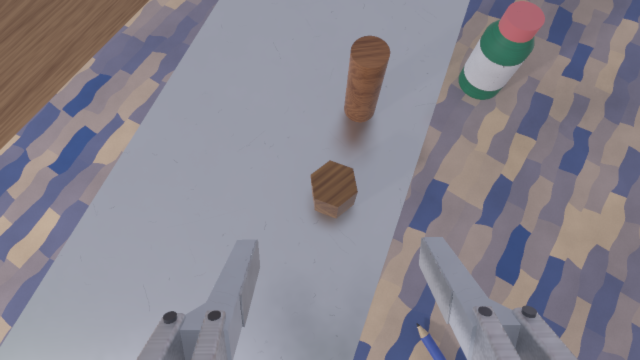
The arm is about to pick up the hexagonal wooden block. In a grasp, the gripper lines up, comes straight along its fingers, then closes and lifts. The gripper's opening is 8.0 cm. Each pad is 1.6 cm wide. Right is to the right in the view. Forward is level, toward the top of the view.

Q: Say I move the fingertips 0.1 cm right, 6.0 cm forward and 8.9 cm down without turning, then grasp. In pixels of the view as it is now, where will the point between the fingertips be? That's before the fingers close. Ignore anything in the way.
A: (333, 192)

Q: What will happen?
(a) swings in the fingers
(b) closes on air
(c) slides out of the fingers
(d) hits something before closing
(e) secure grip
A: e
